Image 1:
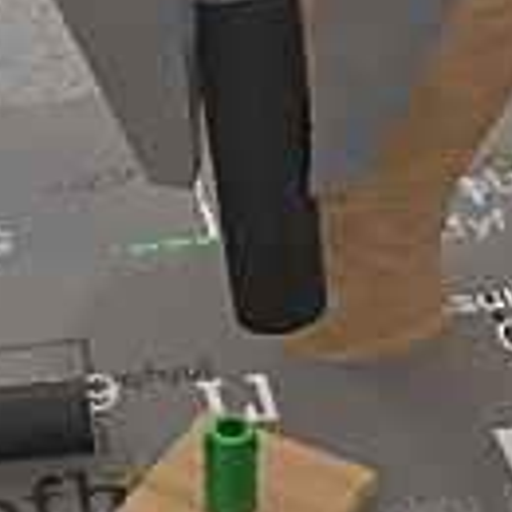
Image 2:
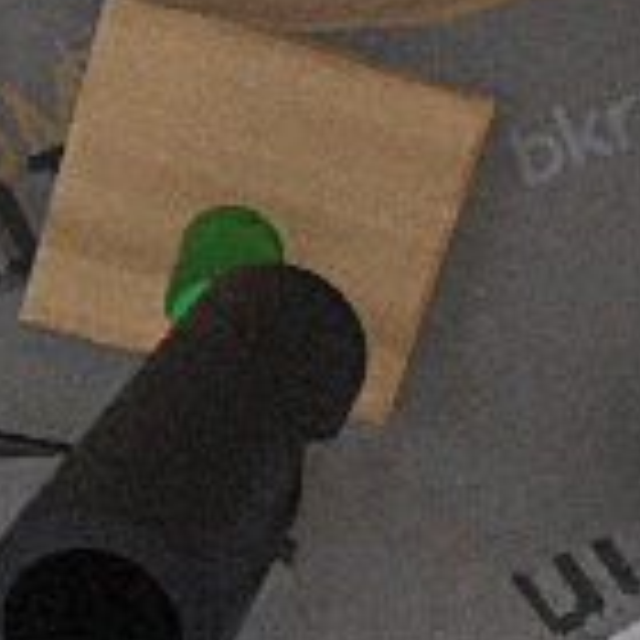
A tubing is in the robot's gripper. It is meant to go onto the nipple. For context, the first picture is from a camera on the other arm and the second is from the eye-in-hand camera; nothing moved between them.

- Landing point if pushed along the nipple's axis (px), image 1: (275,411)
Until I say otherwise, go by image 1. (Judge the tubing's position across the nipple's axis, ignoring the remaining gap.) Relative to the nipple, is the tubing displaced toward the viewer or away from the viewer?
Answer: Away from the viewer
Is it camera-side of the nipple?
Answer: No.
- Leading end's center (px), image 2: (276,350)
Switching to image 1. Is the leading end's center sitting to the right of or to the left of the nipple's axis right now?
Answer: Right
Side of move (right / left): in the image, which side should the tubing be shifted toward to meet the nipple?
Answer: Left
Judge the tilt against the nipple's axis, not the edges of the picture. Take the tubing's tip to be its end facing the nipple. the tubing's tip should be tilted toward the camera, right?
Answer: no
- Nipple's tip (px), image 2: (215,322)
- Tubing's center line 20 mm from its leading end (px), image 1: (265,185)
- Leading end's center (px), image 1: (280,309)
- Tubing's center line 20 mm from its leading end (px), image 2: (211,449)
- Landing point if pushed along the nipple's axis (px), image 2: (289,261)
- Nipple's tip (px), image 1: (231,428)
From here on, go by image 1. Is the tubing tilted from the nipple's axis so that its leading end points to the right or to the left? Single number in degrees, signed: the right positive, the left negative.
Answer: 8.3
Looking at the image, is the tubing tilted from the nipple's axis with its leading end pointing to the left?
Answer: No
